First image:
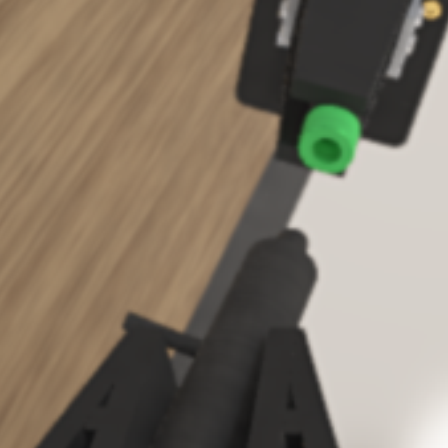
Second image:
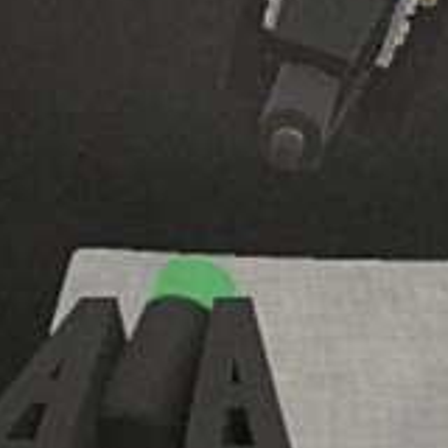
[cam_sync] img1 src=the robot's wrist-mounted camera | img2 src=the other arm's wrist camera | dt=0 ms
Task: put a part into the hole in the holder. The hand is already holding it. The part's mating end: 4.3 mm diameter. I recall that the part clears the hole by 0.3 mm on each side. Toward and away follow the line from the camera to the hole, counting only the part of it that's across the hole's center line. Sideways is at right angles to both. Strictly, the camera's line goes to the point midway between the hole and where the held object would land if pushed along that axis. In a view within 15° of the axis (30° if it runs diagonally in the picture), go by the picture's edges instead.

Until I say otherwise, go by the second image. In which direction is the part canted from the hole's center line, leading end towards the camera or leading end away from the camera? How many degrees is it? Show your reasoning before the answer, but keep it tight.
Leading end at (283, 158)
30 mm back along its center line: (310, 73)
If it were straight, that would be at (321, 54)
The difference has a component of 21.1 px away from the camera
At about 5.34 px/mm, that's 21.1 / 5.34 = 4.0 mm
Its rear end leans asin(4.0 / 30) = 8° that way, so its leading end points towards the camera
Final answer: towards, 8°

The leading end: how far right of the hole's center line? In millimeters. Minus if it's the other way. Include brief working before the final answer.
Leading end at (283, 158), hole at (198, 284)
Gap along the axis ≈ 28.4 mm
Pushed straight in, it lands at (233, 297)
Its miss has a component of 37.2 px right
Scale that way ≈ 8.97 px/mm
Offset = 37.2 / 8.97 = 4.1 mm
Final answer: 4.1

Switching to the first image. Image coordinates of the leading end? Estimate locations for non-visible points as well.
(295, 238)

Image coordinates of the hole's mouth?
(326, 151)

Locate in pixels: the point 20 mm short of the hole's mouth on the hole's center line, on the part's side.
(308, 225)

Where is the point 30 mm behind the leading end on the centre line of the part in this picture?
(220, 405)

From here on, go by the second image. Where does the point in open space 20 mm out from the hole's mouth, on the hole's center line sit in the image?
(239, 183)

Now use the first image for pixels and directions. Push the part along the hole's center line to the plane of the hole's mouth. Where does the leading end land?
(323, 128)

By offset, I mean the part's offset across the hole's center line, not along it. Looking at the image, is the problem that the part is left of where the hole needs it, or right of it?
It's left of it.

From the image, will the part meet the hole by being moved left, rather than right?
No

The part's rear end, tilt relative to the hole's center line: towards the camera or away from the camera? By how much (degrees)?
away, 3°

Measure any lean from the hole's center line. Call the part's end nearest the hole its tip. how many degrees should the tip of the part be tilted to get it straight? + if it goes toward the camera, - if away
-3°
